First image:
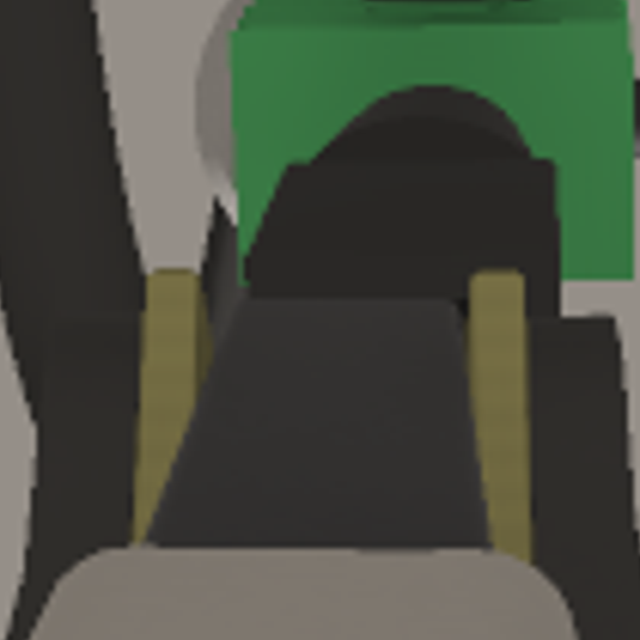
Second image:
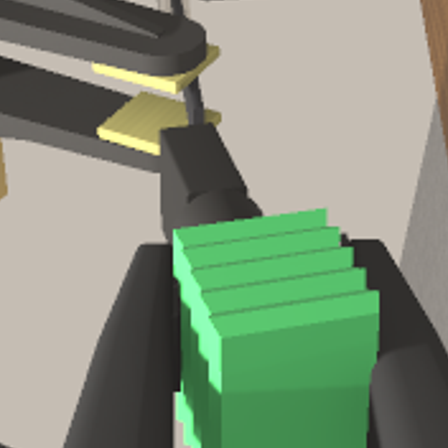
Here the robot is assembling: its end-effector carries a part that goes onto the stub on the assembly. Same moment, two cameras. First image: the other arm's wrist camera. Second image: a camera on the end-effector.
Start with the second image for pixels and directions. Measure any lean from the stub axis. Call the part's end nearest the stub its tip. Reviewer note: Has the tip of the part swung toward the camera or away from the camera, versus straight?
The tip has swung 3° away from the camera.

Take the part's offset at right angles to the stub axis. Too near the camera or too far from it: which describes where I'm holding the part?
Too near the camera.

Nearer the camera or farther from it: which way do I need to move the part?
Farther from it.

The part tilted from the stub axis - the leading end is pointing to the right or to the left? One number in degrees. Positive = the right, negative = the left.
-8

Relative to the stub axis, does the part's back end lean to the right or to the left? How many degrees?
8° right
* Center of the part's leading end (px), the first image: [403, 322]
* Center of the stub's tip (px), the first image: [344, 317]
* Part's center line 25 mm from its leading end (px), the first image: [424, 207]
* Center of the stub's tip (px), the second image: [200, 135]
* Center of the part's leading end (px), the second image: [187, 176]
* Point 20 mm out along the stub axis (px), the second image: [212, 200]
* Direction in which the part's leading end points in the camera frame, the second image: [-0.24, -0.40, 0.89]
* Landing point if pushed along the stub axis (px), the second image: [177, 122]
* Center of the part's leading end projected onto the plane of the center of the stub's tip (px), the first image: [404, 387]

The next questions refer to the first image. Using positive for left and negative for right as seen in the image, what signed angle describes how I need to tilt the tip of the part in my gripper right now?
-4°
